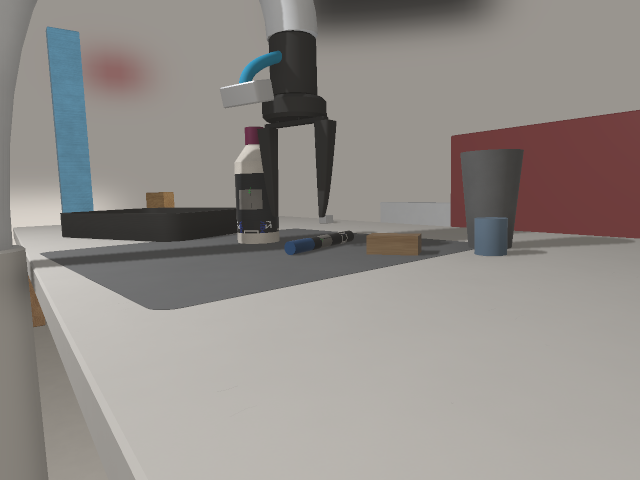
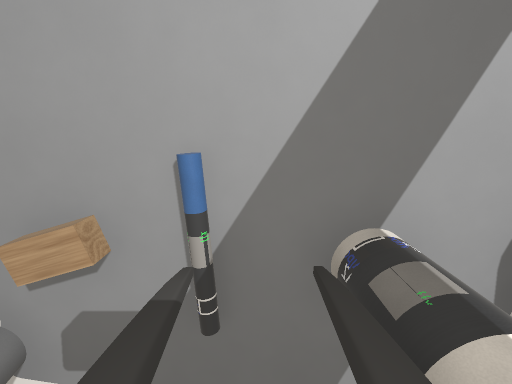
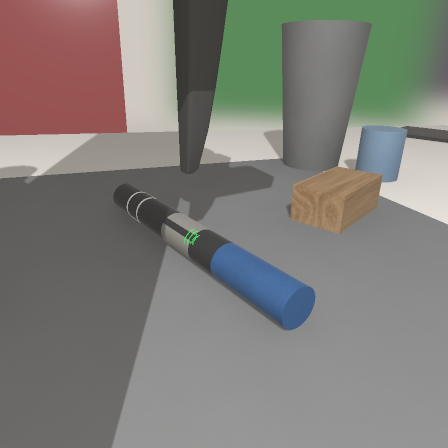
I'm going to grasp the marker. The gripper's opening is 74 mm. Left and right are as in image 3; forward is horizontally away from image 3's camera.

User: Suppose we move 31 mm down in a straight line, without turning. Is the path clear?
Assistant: No
